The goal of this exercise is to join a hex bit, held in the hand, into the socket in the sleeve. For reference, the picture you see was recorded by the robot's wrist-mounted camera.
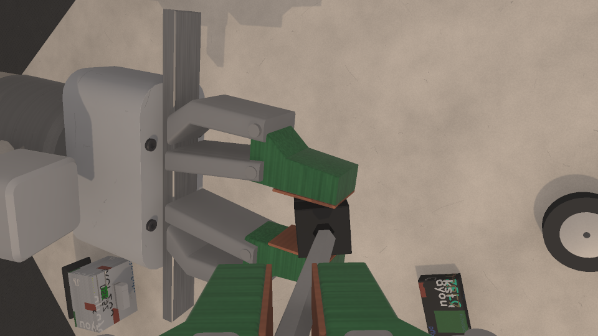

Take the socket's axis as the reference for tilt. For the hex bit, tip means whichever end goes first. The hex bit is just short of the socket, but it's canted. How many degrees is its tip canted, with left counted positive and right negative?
-10°
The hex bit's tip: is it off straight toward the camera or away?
Away, by 6°.
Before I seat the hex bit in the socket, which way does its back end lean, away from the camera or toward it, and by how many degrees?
Toward the camera, by 6 degrees.
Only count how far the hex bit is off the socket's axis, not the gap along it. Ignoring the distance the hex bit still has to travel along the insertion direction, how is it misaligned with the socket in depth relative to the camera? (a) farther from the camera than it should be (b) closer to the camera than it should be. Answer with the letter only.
b
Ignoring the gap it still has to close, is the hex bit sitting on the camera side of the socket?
Yes
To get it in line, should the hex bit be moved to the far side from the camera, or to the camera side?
To the far side from the camera, 1.6 mm.
